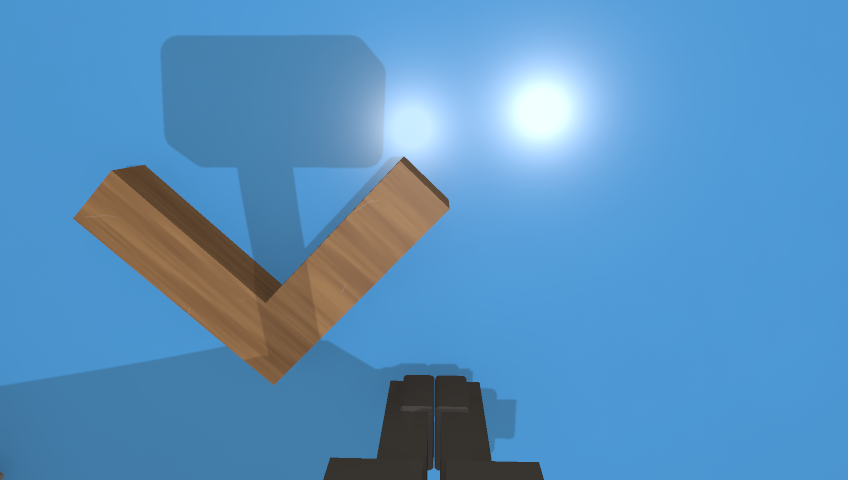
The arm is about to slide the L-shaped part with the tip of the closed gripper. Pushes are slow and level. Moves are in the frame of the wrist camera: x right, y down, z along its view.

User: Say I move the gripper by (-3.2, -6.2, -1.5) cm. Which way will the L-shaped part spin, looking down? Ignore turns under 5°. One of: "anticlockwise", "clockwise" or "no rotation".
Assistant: anticlockwise
